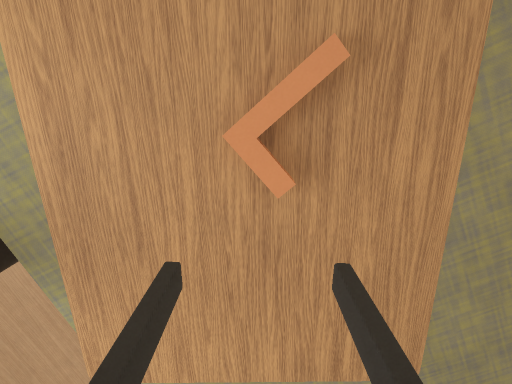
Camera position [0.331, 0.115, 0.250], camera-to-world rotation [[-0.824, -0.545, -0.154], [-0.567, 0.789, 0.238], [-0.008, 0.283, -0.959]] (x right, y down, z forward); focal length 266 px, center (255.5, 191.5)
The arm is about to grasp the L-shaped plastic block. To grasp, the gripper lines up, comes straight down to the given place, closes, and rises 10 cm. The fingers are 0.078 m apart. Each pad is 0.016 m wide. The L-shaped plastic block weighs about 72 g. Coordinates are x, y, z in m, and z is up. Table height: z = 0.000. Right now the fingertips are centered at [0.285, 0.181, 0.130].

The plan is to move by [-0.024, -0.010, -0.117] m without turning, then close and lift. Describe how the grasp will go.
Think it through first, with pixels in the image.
Open fingertips: [243, 208] and [325, 208]
Their height above the table: 0.013 m
Way in: clear.
Between the pads: nothing. They close 0.005 m to the side of it.
Answer: The fingers miss it, and close on air.
